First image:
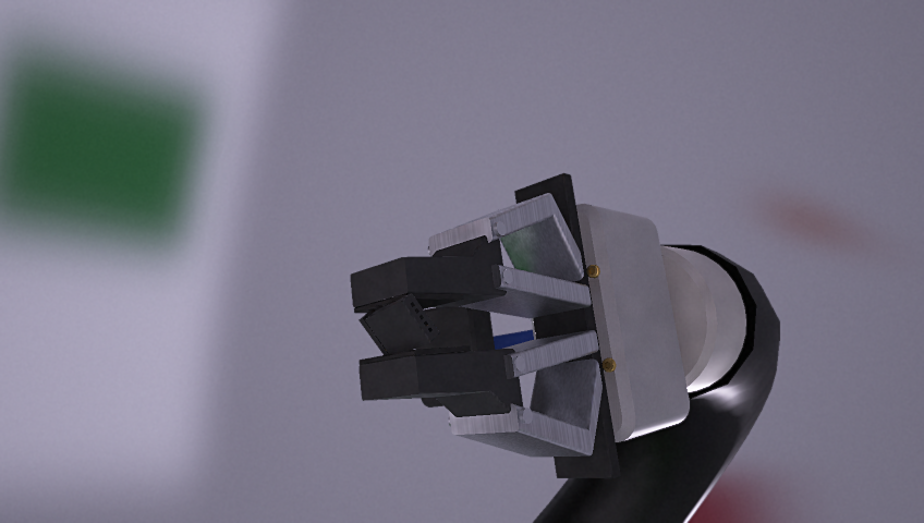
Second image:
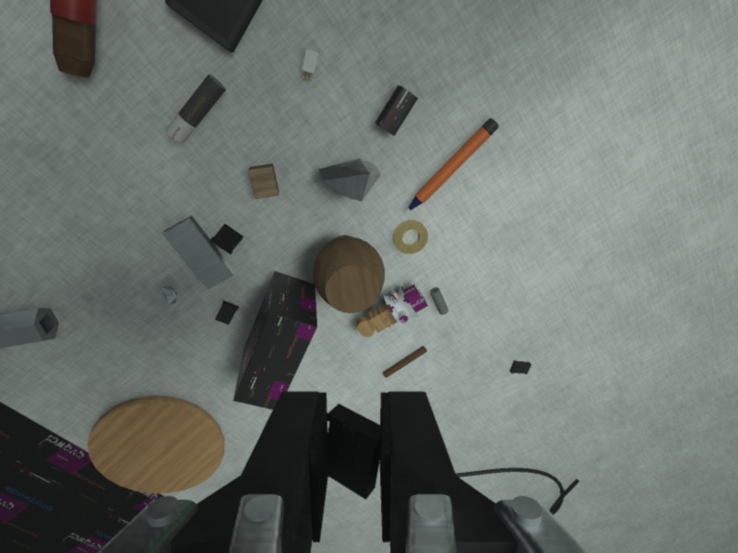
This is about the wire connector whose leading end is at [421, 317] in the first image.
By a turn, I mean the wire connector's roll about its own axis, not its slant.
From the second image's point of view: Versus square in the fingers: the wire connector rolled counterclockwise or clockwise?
Clockwise
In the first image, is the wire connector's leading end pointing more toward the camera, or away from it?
Toward
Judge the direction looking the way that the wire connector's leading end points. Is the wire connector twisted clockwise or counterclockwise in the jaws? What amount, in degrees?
31.6° clockwise
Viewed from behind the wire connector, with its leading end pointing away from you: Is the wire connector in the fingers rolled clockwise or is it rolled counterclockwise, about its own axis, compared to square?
Clockwise
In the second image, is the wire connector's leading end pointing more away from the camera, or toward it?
Away
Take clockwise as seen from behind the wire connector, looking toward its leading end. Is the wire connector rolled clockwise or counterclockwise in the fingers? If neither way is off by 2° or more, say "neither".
Clockwise
